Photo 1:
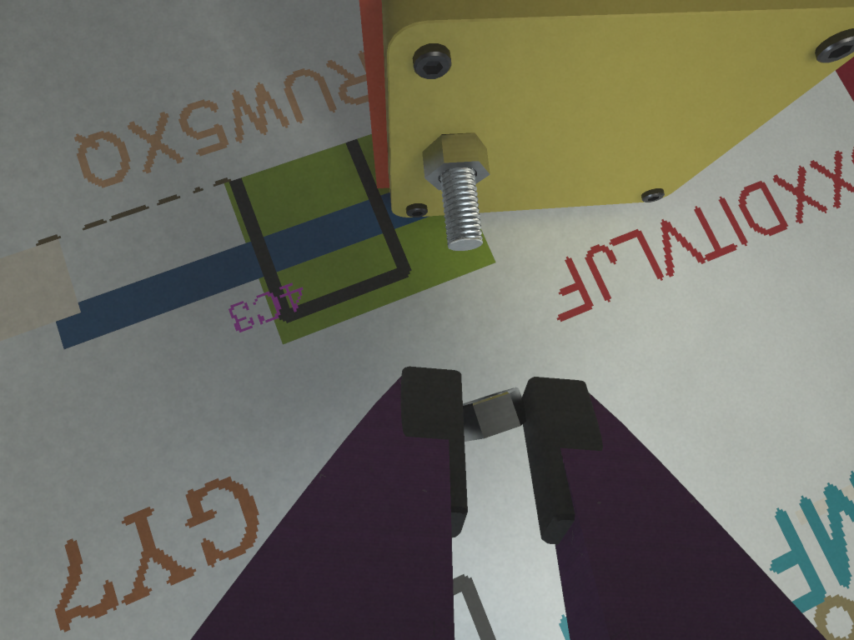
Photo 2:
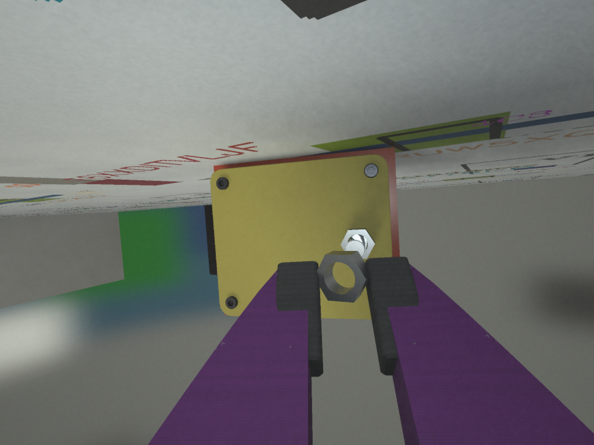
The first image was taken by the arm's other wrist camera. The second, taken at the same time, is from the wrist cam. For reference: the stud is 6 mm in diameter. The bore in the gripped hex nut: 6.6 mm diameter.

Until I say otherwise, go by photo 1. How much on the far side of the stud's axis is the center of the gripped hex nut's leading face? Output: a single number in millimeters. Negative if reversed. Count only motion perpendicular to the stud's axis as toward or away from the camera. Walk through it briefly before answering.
Leading end at [484, 397], stud at [465, 245]
Gap along the axis ≈ 24.7 mm
Pushed straight on, it lands at [466, 242]
Its miss has a component of 2.4 px toward the camera
Scale that way ≈ 1.94 px/mm
Offset = 2.4 / 1.94 = 1.2 mm
=> -1.2
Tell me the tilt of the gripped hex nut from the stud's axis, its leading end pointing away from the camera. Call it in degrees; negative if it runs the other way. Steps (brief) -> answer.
Leading end at [484, 397]
10 mm back along its center line: [506, 462]
If it were straight, that would be at [492, 465]
The difference has a component of 0.3 px away from the camera
At about 1.05 px/mm, that's 0.3 / 1.05 = 0.3 mm
Its rear end leans asin(0.3 / 10) = 2° that way, so its leading end points toward the camera
=> -2
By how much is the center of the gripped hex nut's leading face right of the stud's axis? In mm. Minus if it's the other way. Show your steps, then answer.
Leading end at [484, 397], stud at [465, 245]
Gap along the axis ≈ 24.7 mm
Pushed straight on, it lands at [466, 242]
Its miss has a component of 1.8 px right
Scale that way ≈ 6.19 px/mm
Offset = 1.8 / 6.19 = 0.3 mm
=> +0.3
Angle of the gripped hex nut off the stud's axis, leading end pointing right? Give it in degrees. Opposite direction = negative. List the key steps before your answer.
Leading end at [484, 397]
10 mm back along its center line: [506, 462]
If it were straight, that would be at [492, 465]
The difference has a component of 14.7 px right
At about 6.77 px/mm, that's 14.7 / 6.77 = 2.2 mm
Its rear end leans asin(2.2 / 10) = 13° that way, so its leading end points left
=> -13
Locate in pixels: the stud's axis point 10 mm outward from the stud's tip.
[472, 305]
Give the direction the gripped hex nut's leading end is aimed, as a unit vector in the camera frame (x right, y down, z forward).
[-0.31, -0.94, 0.15]
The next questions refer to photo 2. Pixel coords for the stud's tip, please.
[354, 249]
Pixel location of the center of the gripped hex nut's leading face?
[347, 272]
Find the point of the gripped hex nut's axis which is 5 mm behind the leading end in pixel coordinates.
[339, 278]
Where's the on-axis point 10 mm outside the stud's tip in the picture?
[352, 255]
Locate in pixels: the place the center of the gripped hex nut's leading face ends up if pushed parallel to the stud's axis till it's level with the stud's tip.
[354, 254]
